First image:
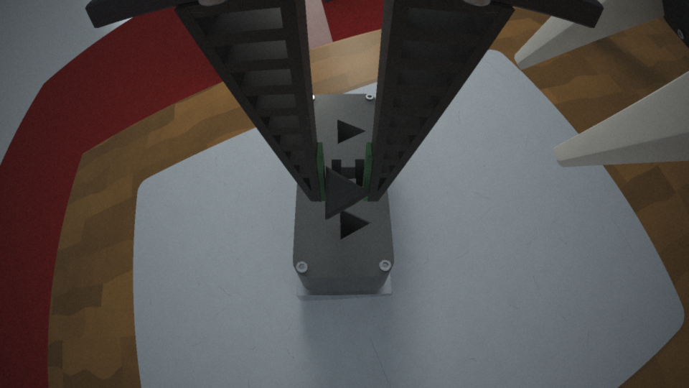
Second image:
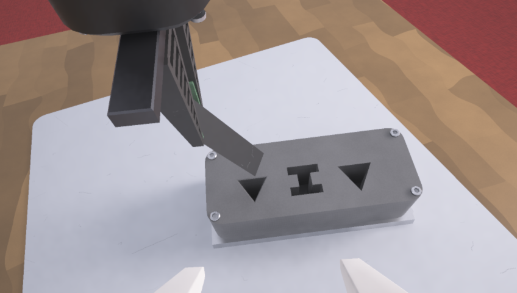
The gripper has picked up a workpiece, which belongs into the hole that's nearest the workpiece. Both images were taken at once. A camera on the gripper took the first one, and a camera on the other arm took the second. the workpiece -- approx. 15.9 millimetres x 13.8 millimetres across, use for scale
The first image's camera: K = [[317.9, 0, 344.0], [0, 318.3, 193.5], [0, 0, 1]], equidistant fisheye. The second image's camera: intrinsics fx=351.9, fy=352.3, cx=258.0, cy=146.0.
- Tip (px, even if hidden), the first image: x=336, y=204
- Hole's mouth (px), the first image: x=350, y=223
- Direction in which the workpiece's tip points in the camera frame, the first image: [-0.04, 0.08, 1.00]
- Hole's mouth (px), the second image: x=252, y=186
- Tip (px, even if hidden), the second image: x=254, y=163
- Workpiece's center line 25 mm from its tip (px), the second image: x=233, y=149
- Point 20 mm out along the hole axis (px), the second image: x=250, y=172
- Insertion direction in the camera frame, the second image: [0.06, 0.51, 0.86]
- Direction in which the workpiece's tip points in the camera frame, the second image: [0.48, 0.38, 0.79]
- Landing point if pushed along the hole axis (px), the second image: x=256, y=175
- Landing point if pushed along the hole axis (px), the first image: x=337, y=218
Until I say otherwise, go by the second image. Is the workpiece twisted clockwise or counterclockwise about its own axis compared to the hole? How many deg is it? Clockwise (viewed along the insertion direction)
1 degree clockwise
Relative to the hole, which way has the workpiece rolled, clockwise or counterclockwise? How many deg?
1 degree clockwise
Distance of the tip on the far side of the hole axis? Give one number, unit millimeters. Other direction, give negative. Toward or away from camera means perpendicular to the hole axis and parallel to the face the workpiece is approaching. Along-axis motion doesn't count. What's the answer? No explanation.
+7.2
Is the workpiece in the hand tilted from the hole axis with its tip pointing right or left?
Right
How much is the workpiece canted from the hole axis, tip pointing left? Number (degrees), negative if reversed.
-26
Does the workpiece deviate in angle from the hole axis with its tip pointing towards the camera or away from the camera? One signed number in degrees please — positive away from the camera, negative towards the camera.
+1
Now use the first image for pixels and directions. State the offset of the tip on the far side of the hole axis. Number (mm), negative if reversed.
+3.0
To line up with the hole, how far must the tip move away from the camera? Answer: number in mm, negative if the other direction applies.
-3.0
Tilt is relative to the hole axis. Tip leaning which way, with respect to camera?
Away from the camera.
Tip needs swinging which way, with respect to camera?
Toward the camera.
